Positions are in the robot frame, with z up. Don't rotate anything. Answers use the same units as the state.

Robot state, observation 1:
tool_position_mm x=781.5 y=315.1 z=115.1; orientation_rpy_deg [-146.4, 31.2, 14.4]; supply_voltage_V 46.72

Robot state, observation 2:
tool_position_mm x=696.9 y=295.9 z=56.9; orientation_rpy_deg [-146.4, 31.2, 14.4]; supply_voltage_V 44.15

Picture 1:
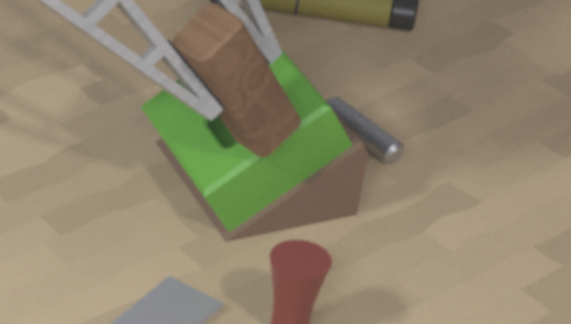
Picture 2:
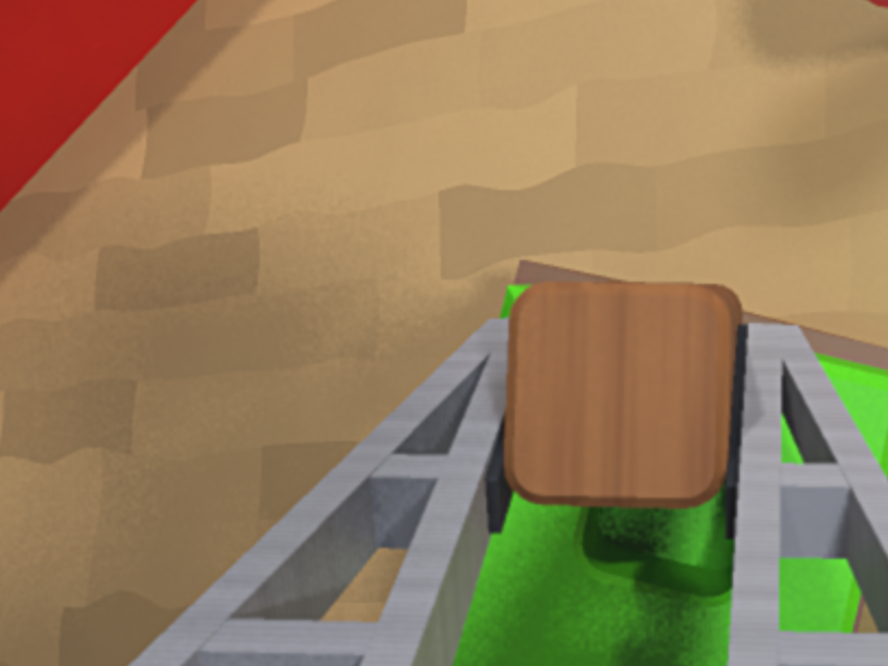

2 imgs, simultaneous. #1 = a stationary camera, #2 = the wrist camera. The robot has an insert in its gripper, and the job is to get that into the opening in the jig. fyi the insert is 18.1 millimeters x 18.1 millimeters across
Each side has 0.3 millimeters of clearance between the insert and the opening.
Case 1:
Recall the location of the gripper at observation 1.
x=781.5 y=315.1 z=115.1
